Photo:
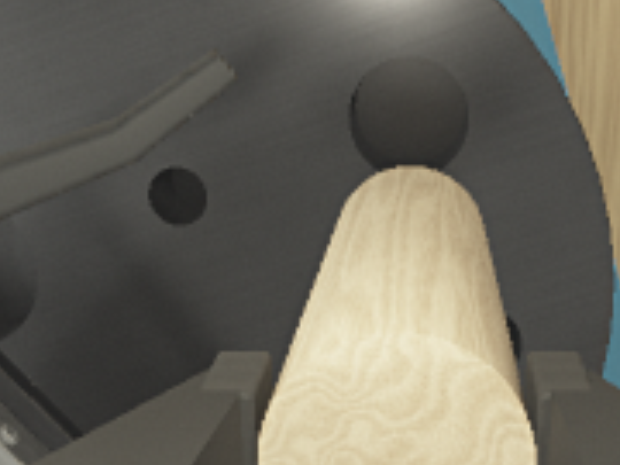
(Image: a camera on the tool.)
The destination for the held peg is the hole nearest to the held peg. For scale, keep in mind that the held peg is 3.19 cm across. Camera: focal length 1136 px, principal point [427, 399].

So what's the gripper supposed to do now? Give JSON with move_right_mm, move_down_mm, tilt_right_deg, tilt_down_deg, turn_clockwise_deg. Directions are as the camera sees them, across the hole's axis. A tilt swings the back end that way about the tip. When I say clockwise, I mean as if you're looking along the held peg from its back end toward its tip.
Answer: {"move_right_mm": -1.4, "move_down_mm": -18.1, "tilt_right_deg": 0, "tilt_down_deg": 0, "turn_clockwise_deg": 0}

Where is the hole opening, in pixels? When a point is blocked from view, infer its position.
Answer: [408, 118]

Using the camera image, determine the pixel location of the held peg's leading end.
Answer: [410, 241]

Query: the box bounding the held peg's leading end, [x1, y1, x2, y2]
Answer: [336, 166, 484, 312]

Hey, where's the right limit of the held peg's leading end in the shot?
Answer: [485, 241]

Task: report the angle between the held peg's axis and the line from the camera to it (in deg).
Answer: 12

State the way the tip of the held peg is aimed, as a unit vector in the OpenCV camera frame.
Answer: [0.00, -0.34, 0.94]

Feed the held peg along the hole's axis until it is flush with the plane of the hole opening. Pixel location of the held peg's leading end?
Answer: [414, 186]

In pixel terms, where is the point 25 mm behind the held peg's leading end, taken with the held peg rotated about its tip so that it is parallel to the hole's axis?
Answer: [409, 268]
